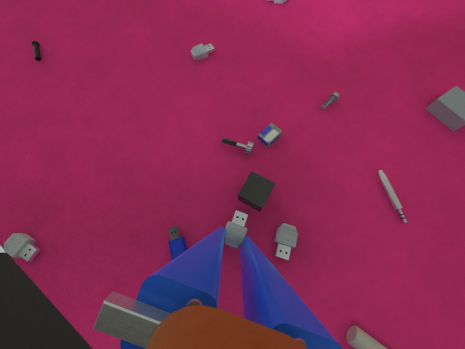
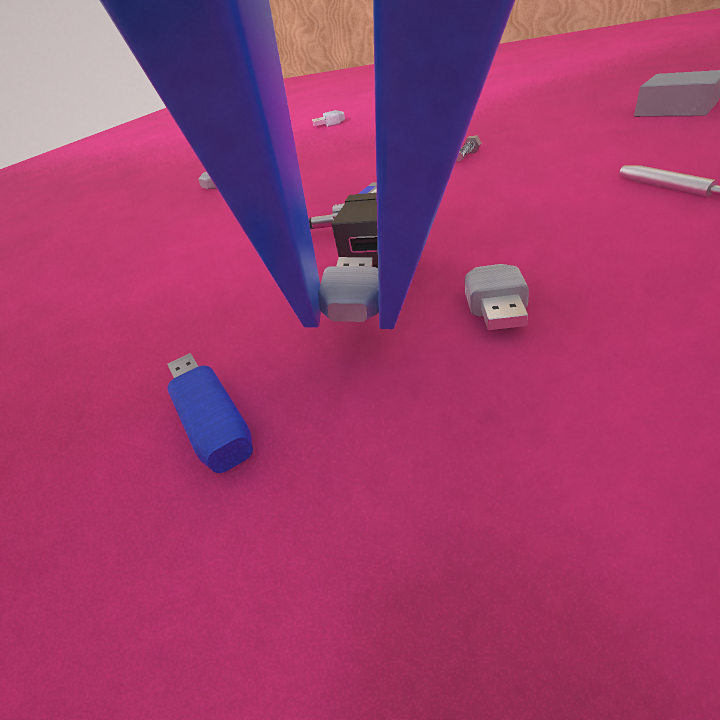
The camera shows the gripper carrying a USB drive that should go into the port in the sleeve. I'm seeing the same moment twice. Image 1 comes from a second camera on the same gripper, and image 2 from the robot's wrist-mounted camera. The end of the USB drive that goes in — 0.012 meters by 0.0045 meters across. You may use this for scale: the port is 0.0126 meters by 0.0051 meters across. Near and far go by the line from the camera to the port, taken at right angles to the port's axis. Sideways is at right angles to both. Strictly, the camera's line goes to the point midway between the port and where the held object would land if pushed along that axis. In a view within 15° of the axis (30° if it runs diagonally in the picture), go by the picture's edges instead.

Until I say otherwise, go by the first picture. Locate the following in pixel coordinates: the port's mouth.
x=249, y=203
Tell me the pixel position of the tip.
x=241, y=212
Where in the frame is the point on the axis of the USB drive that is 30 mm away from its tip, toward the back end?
x=230, y=244
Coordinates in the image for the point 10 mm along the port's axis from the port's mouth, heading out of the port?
x=244, y=213
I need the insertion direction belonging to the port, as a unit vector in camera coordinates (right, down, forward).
[0.50, -0.81, 0.30]
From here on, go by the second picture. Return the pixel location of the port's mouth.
x=367, y=244
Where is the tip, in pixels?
x=355, y=262
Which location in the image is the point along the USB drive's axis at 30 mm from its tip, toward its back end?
x=347, y=310
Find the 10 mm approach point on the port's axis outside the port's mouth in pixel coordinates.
x=360, y=257
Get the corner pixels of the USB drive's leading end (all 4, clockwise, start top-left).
x=338, y=256, x=372, y=257, x=372, y=268, x=338, y=268
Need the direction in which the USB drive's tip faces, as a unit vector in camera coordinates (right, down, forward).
[0.07, -0.64, 0.76]
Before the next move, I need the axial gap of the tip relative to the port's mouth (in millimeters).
10.2 mm
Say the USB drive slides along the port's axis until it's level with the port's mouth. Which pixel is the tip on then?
x=362, y=249
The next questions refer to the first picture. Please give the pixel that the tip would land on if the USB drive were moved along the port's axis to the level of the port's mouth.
x=247, y=203
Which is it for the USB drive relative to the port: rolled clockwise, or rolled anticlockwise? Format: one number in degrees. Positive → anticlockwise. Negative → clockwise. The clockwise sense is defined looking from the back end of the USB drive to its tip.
-8
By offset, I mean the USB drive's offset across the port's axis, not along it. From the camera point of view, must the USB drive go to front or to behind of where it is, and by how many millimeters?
To front, 2.1 mm
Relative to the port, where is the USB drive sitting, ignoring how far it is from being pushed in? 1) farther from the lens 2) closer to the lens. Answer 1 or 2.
1
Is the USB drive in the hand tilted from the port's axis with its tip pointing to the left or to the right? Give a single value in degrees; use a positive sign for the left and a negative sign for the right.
10
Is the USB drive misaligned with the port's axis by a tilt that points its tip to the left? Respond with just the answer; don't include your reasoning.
yes
